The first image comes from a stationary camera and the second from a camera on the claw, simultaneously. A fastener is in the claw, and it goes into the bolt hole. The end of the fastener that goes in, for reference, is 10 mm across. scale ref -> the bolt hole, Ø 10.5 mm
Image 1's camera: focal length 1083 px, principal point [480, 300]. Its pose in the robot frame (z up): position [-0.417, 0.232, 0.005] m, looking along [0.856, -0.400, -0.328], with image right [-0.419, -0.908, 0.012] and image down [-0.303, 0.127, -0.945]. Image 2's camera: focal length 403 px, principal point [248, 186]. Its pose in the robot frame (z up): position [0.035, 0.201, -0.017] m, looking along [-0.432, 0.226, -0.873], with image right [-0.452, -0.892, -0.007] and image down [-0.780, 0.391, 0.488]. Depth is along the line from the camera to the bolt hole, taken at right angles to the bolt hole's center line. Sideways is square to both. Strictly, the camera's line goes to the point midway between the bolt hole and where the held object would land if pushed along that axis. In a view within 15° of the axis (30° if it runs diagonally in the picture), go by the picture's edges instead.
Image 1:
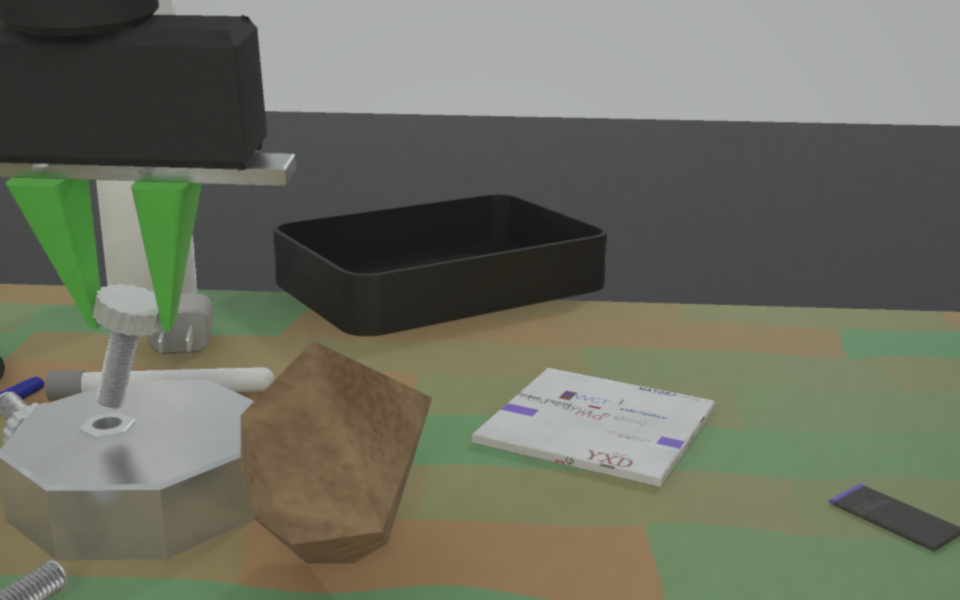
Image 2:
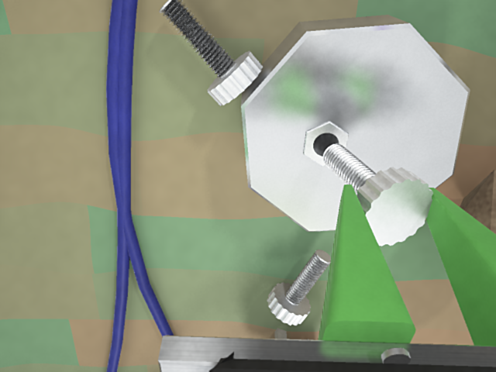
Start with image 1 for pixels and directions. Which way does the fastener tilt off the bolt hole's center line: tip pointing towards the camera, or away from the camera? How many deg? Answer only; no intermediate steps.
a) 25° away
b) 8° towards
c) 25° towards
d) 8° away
d

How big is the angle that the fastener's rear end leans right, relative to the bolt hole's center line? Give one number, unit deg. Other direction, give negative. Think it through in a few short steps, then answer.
Tip at [109, 403]
30 mm back along its center line: [125, 330]
If it were straight, that would be at [100, 325]
The difference has a component of 24.2 px right
At about 3.01 px/mm, that's 24.2 / 3.01 = 8.0 mm
Its rear end leans asin(8.0 / 30) = 15° that way, so its tip points left
Answer: 15

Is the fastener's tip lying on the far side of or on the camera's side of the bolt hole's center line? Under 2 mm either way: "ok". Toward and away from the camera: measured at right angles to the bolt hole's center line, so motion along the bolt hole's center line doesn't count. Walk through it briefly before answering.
Image 1: tip at [109, 403], bolt hole at [107, 423]
Image 2: tip at [333, 154], bolt hole at [326, 144]
Let g be the gap along the axis, d the offset away from image 1's camera, and s the offset to the right in image 1
s ≈ 1.4 mm
In image 1 it looks 7.0 mm out along the axis: 0.91 g + 0.41 d = 7.0
In image 2 it looks 4.7 mm out along the axis: 0.43 g - 0.9 d + 0.04 s = 4.7
Solving: g = 8.2 mm, d = -1.2 mm
Answer: ok

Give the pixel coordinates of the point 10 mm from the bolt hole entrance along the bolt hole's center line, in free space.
[104, 397]

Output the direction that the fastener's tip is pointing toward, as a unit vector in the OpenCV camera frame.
[-0.31, 0.89, 0.34]

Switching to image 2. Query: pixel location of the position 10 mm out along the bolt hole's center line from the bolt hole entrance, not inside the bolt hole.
[330, 155]

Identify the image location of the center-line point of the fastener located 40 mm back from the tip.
[395, 210]

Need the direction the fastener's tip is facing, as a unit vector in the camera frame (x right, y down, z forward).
[-0.29, -0.49, 0.82]

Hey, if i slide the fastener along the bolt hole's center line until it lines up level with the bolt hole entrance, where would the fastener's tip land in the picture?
[330, 146]

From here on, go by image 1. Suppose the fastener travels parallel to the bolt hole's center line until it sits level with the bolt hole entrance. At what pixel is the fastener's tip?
[111, 424]
